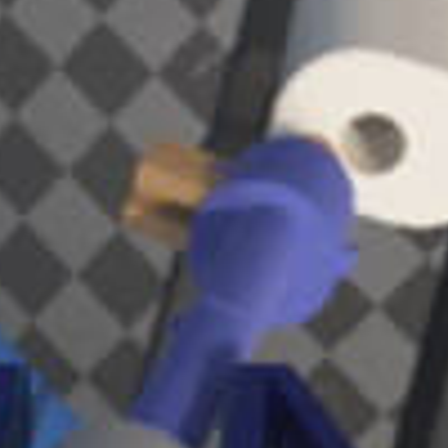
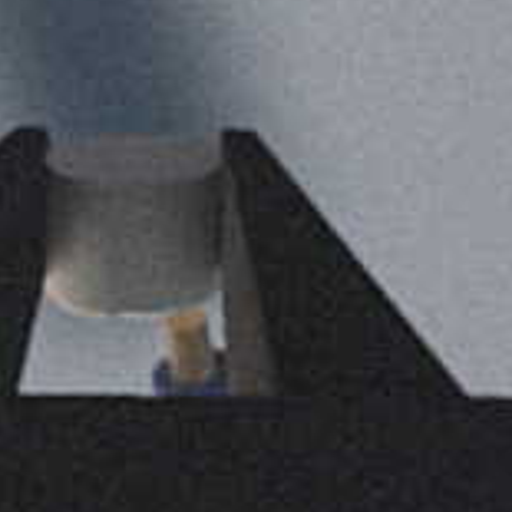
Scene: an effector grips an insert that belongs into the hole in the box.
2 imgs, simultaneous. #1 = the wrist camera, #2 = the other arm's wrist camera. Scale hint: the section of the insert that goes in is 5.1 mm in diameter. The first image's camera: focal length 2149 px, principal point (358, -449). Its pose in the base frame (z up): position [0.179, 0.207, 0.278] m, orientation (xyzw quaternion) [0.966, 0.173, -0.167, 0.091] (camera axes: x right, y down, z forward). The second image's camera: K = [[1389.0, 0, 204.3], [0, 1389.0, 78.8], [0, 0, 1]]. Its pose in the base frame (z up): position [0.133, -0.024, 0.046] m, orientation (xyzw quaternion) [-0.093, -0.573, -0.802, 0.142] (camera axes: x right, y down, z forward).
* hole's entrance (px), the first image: (372, 144)
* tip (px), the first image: (312, 161)
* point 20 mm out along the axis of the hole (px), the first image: (365, 279)
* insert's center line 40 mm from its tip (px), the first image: (177, 413)
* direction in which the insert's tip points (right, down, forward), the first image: [0.19, -0.13, 0.97]
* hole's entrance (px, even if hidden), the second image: (143, 290)
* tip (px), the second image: (184, 319)
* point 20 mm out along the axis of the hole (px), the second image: (141, 442)
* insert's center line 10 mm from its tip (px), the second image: (198, 391)
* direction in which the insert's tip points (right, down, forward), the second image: [-0.15, -0.92, -0.37]
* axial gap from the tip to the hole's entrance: 3.2 mm
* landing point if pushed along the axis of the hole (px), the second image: (185, 294)
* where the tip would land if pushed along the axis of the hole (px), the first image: (314, 141)

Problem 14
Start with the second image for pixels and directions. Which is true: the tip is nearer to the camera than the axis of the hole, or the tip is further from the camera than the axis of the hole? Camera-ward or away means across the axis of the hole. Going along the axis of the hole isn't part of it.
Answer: nearer

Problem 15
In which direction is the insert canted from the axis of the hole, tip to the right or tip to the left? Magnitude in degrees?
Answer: left, 10 degrees

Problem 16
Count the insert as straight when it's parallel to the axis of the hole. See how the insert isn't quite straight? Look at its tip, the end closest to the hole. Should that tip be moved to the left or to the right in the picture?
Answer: Right

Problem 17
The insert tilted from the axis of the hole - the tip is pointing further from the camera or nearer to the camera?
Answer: nearer

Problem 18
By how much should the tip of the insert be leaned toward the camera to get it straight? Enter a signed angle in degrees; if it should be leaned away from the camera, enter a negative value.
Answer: -4°
